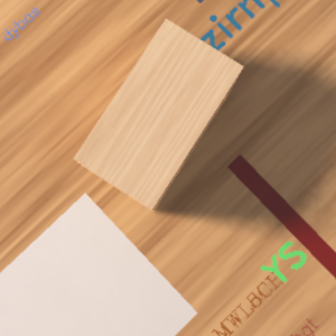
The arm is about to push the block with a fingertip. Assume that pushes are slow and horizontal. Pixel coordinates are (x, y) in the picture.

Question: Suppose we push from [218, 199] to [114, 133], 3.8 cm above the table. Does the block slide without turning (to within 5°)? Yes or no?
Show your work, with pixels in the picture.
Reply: In the picture, it goes mostly left.
The center of mass is at [159, 121]. Projected to the push's height, it's at [159, 116].
The push's line passes below the center of mass.
Pushing left, below the center of mass, turns it clockwise.
Answer: No
